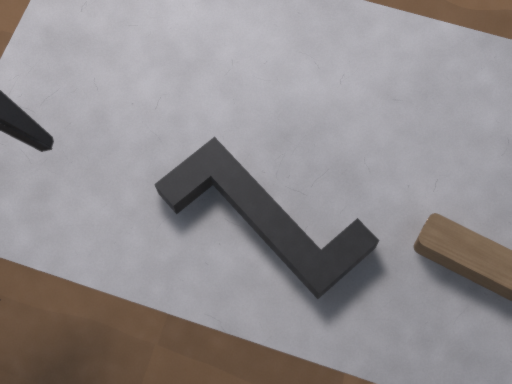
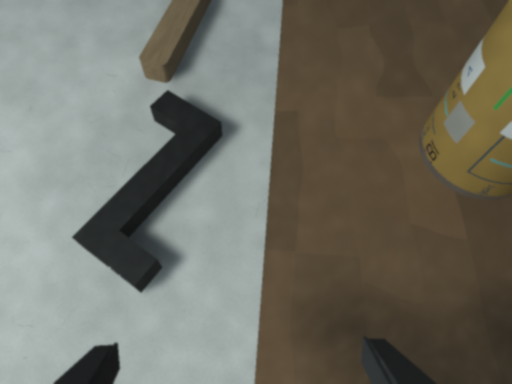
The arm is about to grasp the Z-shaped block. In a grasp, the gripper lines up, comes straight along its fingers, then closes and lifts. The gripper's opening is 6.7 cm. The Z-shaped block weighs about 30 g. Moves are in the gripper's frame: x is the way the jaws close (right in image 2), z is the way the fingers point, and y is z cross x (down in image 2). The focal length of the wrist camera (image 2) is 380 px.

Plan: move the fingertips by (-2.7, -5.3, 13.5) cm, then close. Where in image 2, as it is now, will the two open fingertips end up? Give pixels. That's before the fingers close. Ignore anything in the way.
(137, 131) and (251, 130)

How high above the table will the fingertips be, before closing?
0.8 cm

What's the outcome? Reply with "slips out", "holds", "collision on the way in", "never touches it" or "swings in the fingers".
holds

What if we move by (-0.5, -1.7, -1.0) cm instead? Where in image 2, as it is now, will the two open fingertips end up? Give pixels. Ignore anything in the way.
(80, 320) and (359, 314)

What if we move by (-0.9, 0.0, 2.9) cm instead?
(119, 302) and (310, 299)

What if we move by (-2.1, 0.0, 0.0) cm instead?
(41, 357) and (287, 351)

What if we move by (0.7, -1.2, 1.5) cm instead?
(155, 289) and (371, 285)

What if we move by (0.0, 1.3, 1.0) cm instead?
(133, 372) and (348, 366)

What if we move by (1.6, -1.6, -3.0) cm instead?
(147, 381) and (493, 371)

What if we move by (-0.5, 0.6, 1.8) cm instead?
(123, 337) and (329, 332)

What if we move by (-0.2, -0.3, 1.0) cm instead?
(121, 325) and (345, 320)
